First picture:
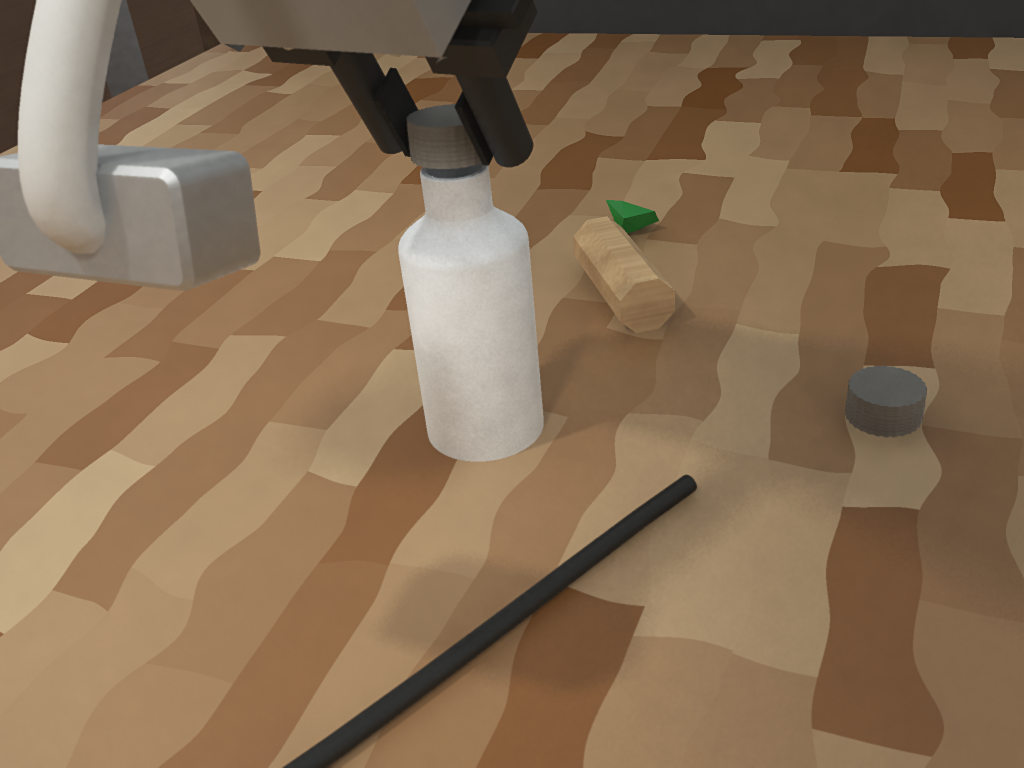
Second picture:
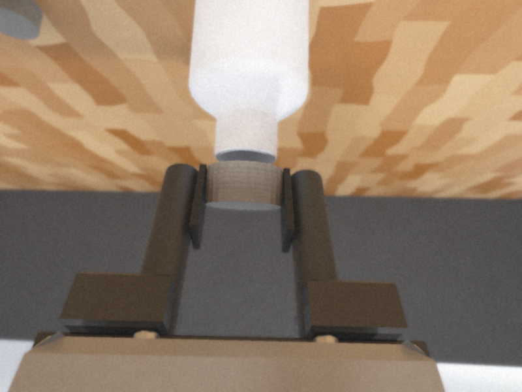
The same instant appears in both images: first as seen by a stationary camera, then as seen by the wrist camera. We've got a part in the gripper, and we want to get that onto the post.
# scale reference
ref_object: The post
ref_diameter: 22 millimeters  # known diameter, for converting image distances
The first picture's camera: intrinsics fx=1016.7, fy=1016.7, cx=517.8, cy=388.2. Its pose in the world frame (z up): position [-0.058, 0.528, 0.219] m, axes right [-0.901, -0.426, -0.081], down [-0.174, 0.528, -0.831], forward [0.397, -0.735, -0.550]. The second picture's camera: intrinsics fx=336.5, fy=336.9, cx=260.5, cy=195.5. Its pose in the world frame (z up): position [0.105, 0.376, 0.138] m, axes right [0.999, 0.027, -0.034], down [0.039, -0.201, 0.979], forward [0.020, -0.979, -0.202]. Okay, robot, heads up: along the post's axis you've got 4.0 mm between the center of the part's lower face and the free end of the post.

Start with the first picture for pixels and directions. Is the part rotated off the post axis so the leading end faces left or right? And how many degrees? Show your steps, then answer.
Leading end at (452, 155)
10 mm back along its center line: (449, 124)
If it were straight, that would be at (448, 125)
The difference has a component of 1.0 px right
At about 3.22 px/mm, that's 1.0 / 3.22 = 0.3 mm
Its tail end leans asin(0.3 / 10) = 2° that way, so its leading end points left
=> left, 2°
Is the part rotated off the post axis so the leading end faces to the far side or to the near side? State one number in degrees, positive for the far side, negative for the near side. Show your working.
Leading end at (452, 155)
10 mm back along its center line: (449, 124)
If it were straight, that would be at (448, 125)
The difference has a component of 0.6 px to the far side
At about 1.06 px/mm, that's 0.6 / 1.06 = 0.6 mm
Its tail end leans asin(0.6 / 10) = 3° that way, so its leading end points to the near side
=> -3
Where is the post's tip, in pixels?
(454, 167)
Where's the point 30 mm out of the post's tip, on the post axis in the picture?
(442, 73)
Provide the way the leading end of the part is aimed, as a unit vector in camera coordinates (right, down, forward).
[0.05, 0.86, 0.50]
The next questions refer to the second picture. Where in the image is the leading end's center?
(245, 169)
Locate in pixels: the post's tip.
(245, 158)
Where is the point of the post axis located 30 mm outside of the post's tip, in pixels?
(241, 244)
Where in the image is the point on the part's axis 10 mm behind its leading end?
(243, 197)
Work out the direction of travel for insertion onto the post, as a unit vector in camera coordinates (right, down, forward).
[0.03, -0.98, 0.20]
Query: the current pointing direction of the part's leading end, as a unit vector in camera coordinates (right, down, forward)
[0.04, -0.99, 0.14]
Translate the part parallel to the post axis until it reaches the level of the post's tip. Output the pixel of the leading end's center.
(245, 158)
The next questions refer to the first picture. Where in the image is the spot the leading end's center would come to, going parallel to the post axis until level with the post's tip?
(453, 167)
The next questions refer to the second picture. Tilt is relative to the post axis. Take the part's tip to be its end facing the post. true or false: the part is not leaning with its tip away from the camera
true
